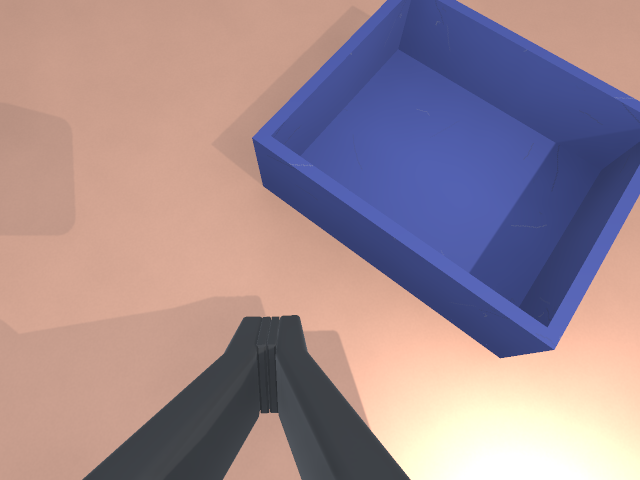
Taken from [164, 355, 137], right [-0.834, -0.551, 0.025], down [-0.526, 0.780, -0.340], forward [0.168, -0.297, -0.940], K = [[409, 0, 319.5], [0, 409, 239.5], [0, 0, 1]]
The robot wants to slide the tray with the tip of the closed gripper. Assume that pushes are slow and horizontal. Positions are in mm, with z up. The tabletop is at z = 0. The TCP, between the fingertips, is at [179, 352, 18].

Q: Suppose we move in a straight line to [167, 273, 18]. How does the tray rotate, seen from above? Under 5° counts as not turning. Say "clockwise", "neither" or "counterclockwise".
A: neither

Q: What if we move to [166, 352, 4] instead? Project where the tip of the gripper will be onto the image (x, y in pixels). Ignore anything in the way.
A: [310, 374]

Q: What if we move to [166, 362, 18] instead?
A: [289, 407]

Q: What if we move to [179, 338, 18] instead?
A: [300, 305]
